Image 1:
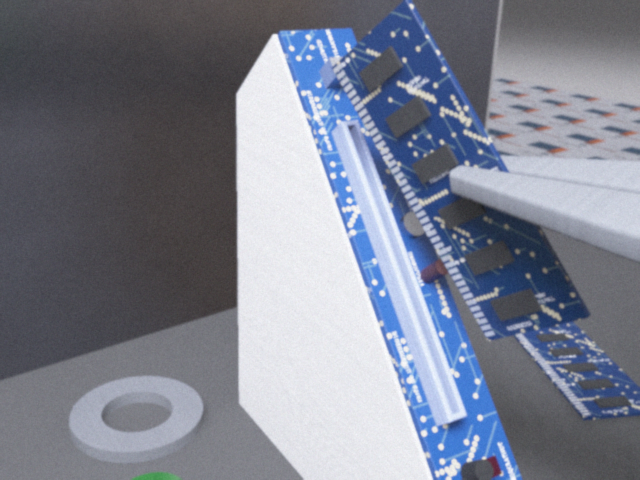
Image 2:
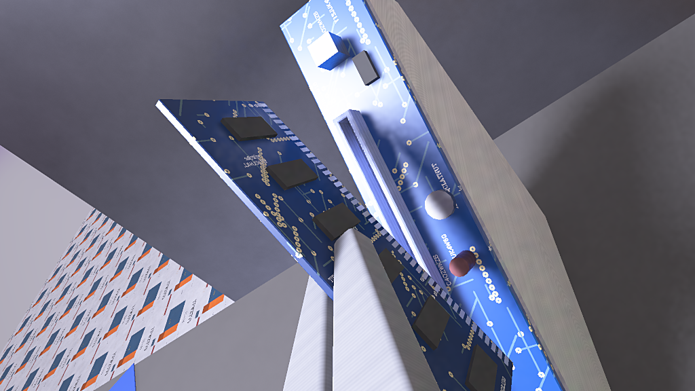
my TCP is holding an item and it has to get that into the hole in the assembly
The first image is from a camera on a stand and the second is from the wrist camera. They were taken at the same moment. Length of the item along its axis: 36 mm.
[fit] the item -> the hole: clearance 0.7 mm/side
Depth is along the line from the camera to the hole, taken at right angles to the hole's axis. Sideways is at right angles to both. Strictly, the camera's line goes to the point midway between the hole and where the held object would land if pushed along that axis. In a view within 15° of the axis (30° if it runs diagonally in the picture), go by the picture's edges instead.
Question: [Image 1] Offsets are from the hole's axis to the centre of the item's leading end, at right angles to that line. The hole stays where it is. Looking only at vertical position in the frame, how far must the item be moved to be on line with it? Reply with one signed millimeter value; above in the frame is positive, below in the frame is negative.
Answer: -11.7 mm
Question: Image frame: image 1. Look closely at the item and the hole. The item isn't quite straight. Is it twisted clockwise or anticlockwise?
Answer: anticlockwise
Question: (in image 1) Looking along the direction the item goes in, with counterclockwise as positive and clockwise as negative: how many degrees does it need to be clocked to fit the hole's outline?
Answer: -16.9°
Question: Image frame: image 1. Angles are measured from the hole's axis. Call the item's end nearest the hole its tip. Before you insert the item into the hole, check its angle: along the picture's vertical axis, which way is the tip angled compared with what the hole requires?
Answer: Up
